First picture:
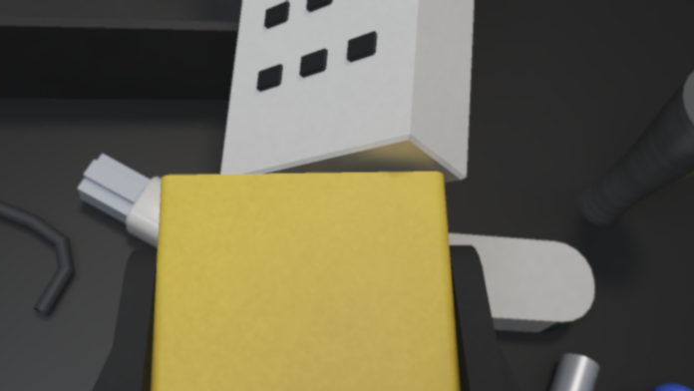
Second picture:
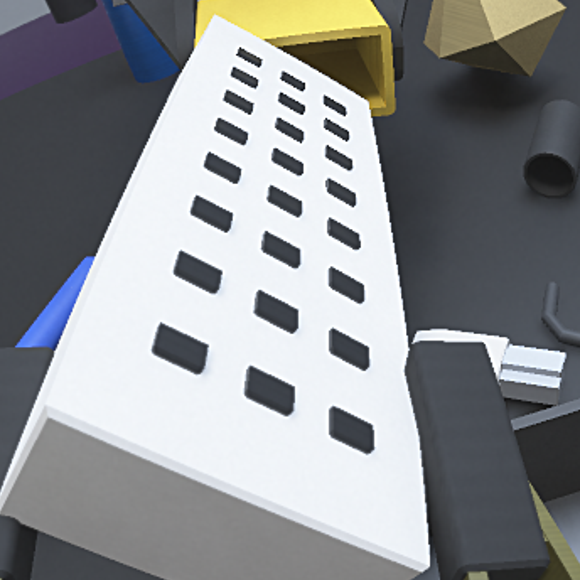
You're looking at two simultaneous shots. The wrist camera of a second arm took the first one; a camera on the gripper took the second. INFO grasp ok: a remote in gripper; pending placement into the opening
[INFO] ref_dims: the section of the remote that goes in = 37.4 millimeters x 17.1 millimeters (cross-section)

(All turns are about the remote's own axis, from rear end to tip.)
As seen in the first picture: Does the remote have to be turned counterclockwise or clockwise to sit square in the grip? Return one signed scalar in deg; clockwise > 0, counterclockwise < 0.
30

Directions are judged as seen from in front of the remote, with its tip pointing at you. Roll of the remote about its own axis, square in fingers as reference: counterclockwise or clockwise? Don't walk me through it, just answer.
Counterclockwise
